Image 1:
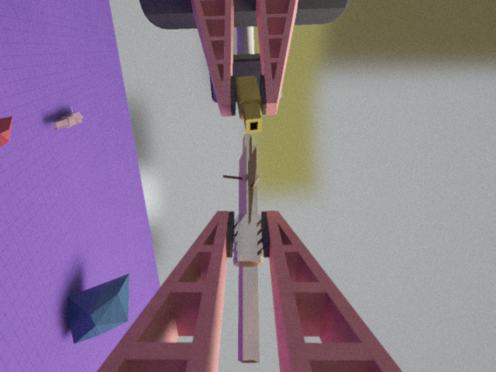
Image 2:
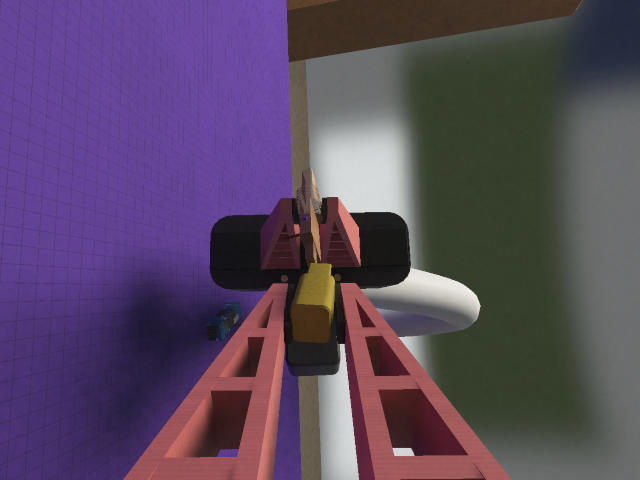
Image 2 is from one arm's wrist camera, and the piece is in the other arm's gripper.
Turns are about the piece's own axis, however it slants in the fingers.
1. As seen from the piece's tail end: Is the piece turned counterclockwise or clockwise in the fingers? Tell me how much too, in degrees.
15° clockwise
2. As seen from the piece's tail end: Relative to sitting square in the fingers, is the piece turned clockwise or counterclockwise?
clockwise
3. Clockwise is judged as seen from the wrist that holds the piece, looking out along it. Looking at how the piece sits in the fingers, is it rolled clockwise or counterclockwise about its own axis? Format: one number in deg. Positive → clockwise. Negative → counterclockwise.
15
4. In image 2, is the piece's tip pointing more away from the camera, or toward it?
toward
